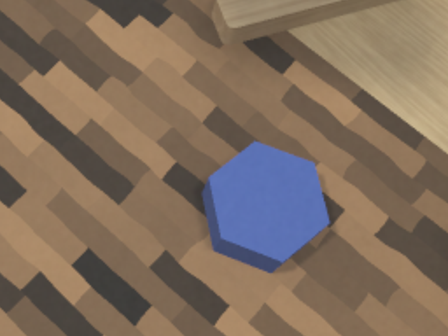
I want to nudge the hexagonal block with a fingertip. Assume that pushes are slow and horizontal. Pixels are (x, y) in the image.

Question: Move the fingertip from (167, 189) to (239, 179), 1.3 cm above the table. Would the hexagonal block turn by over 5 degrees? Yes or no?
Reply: Yes
